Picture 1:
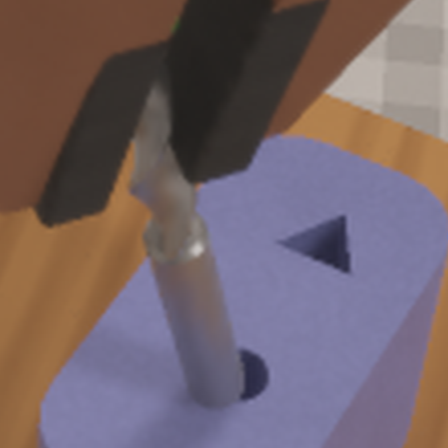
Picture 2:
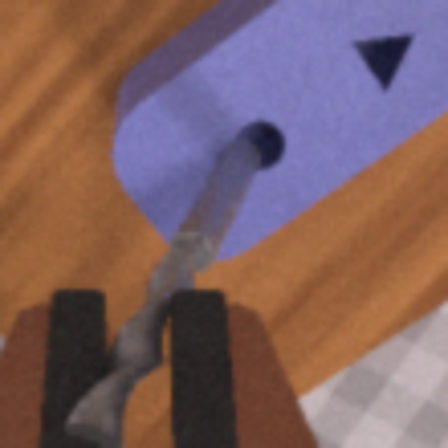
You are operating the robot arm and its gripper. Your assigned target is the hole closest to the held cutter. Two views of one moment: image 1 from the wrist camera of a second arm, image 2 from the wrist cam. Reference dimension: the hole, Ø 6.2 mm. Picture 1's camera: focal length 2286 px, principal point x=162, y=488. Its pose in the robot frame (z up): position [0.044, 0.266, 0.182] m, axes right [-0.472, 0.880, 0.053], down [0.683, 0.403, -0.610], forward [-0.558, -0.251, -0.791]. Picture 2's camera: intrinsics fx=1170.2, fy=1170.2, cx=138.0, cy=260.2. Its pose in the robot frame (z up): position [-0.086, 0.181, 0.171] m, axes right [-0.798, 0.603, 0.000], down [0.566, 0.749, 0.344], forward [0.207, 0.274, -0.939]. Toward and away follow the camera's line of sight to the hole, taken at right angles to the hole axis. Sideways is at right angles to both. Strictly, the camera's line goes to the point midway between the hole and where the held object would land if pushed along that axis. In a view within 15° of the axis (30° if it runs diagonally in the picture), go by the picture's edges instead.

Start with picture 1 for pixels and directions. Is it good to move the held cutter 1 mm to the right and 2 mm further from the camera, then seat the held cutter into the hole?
Not yet. Tilt the held cutter's tail end 9.7 degrees to the right and 15.2 degrees further from the camera, pivoting on its leading end. Then make that move, and guide it straight in.
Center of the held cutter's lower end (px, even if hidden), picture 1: x=217, y=385
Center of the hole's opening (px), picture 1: x=233, y=374
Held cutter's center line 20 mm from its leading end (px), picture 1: x=185, y=273
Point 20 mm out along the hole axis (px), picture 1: x=252, y=210
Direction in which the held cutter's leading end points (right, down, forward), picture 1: [0.14, 0.40, 0.91]
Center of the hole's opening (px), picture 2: x=259, y=145
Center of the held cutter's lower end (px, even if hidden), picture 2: x=242, y=157
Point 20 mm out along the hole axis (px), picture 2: x=278, y=193
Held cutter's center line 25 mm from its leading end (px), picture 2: x=193, y=248
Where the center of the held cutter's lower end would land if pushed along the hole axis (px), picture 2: x=241, y=155
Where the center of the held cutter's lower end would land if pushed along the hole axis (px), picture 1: x=216, y=391
